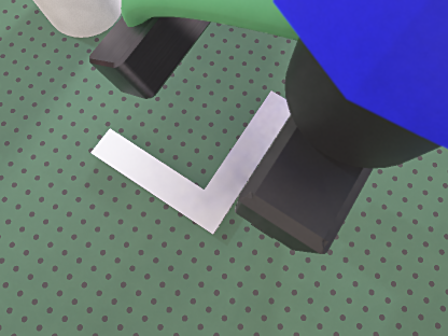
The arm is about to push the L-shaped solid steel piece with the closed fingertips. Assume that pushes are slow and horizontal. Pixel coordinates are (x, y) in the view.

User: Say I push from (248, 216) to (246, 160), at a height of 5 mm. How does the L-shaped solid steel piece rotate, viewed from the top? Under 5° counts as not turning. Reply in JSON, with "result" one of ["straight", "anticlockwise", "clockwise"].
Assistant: {"result": "anticlockwise"}
